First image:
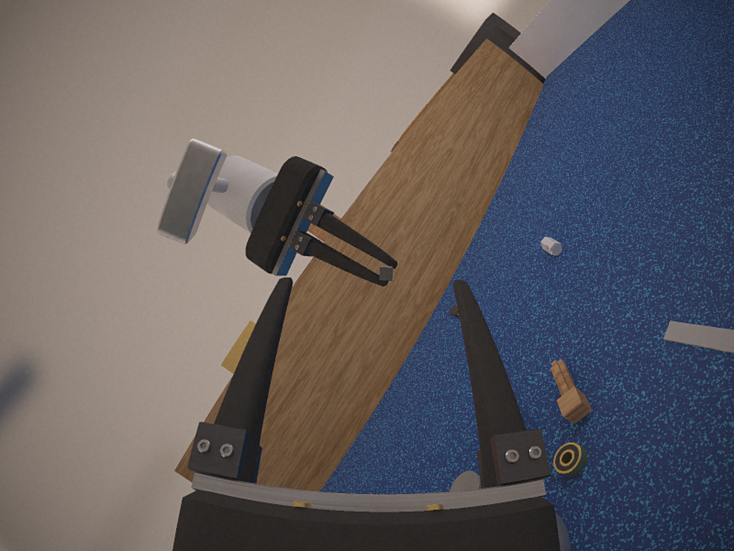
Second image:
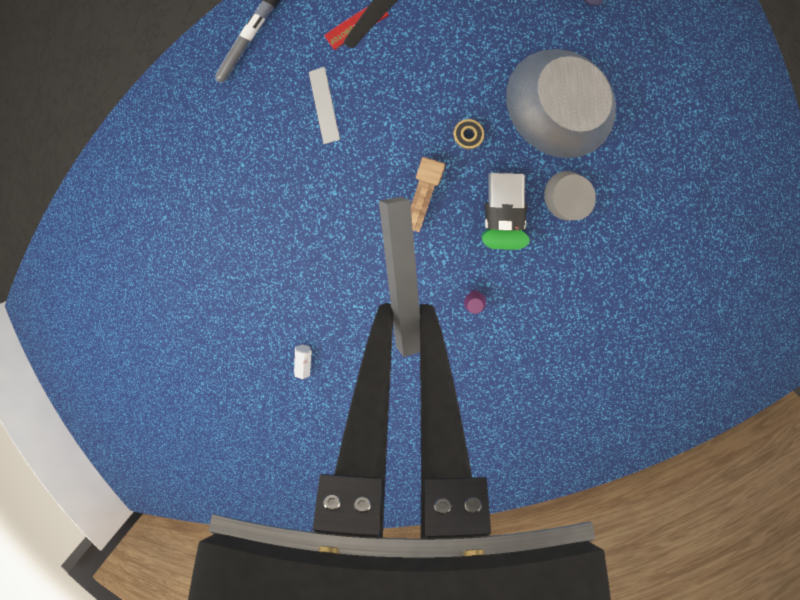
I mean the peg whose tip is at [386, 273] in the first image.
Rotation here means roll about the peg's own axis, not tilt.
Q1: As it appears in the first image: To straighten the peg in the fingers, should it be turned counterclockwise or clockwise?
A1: Clockwise

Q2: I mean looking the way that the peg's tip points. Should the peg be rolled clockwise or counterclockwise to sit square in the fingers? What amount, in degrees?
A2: Counterclockwise, 23.5 deg

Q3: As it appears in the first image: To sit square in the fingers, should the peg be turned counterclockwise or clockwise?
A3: Clockwise
